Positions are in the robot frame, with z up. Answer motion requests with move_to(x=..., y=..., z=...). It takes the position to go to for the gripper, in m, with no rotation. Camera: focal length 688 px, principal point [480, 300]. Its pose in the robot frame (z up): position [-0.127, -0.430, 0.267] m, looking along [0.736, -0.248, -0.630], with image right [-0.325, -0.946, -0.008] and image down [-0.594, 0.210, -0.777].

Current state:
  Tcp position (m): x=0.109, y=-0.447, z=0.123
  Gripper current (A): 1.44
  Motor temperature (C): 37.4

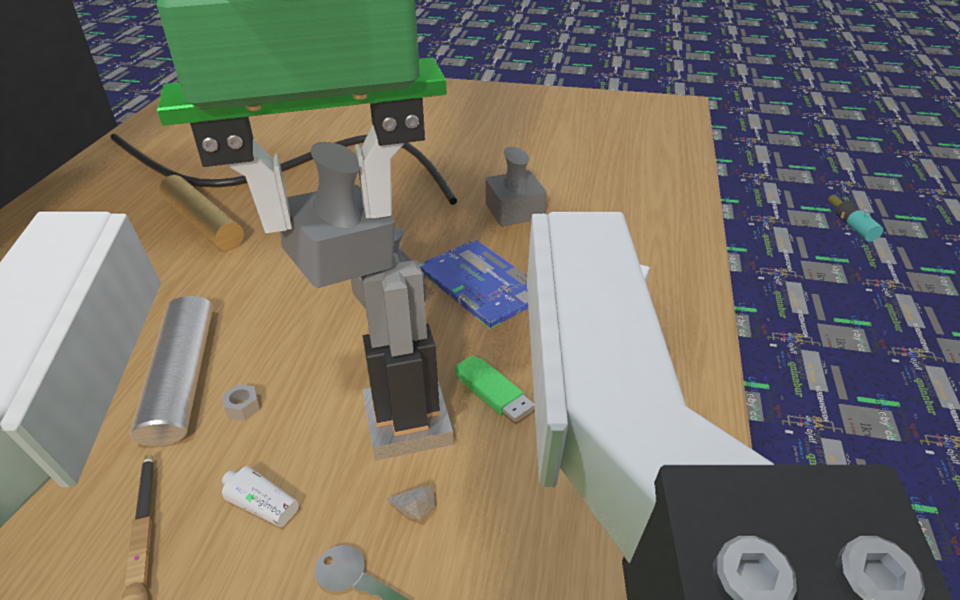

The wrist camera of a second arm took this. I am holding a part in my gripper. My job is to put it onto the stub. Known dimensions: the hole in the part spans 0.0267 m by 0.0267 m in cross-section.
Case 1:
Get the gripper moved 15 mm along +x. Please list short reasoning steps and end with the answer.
Now at x=0.109, y=-0.447, z=0.123
Move by x=0.015, y=0.000, z=0.000
x: 0.109 + 0.015 = 0.124
y: -0.447 + 0.000 = -0.447
z: 0.123 + 0.000 = 0.123
Answer: move_to(x=0.124, y=-0.447, z=0.123)
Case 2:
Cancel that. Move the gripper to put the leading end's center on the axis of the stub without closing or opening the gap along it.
move_to(x=0.101, y=-0.467, z=0.123)
